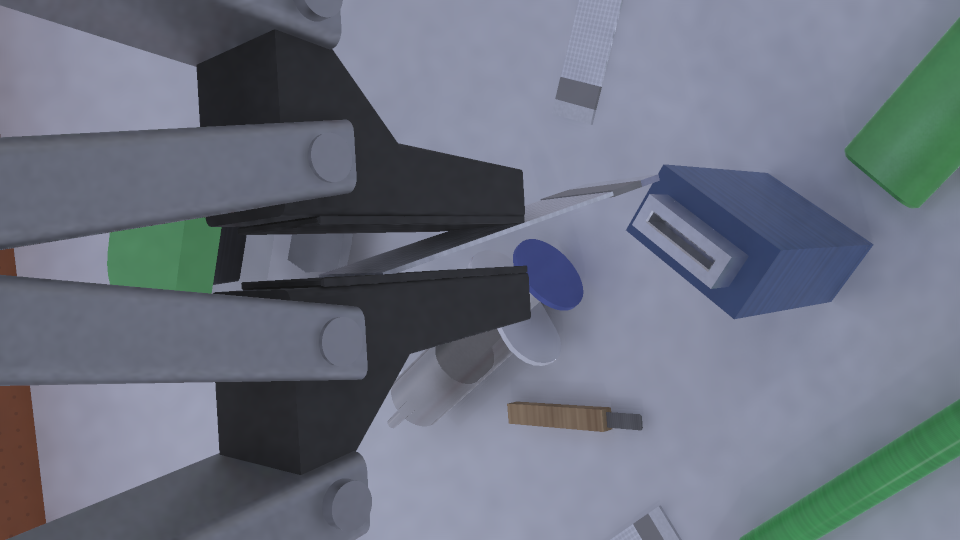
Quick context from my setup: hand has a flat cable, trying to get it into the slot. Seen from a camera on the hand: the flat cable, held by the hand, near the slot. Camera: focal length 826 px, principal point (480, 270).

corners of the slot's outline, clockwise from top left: (652, 212), (713, 260), (707, 269), (647, 221)
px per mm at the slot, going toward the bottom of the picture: 5.7
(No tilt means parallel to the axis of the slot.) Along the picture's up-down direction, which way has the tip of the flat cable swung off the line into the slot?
Upward
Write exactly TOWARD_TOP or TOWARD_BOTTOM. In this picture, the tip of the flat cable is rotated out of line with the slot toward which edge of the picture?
TOWARD_TOP
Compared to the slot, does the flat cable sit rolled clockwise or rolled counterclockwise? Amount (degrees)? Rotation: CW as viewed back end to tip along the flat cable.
counterclockwise, 38 degrees
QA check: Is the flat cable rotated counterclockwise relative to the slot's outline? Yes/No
Yes
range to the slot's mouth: 14.8 cm
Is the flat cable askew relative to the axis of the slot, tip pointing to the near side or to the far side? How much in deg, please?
near side, 4 degrees
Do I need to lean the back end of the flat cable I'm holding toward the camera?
Yes.
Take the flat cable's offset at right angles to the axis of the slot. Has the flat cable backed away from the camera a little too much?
No
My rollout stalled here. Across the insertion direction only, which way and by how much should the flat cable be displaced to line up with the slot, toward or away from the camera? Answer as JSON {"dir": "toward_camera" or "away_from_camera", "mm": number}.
{"dir": "away_from_camera", "mm": 6.5}
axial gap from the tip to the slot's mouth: 26.9 mm
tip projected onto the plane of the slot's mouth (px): (714, 187)
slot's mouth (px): (679, 240)
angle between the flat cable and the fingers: 15 degrees
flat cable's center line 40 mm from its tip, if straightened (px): (410, 171)
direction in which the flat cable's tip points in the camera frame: [0.74, -0.28, 0.62]
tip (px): (621, 182)
